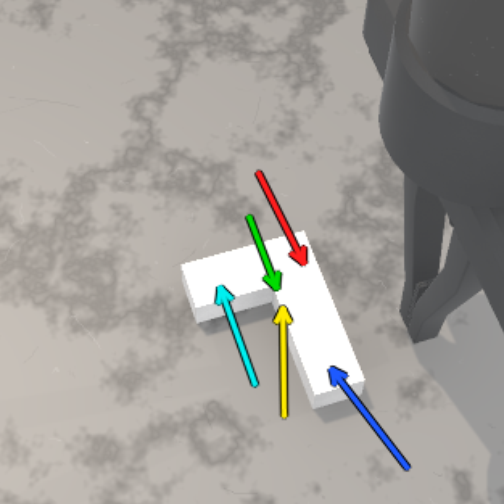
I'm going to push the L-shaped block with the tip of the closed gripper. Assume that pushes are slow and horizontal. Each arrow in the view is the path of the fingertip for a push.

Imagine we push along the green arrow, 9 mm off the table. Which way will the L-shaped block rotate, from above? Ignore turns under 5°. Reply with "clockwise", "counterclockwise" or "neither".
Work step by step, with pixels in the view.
The push goes from (249, 217) to (276, 287).
In the view, it goes mostly down.
The center of mass is at (282, 306).
The push's line passes through the center of mass.
Pushing down, through the center of mass, slides it with almost no turn.
Answer: neither
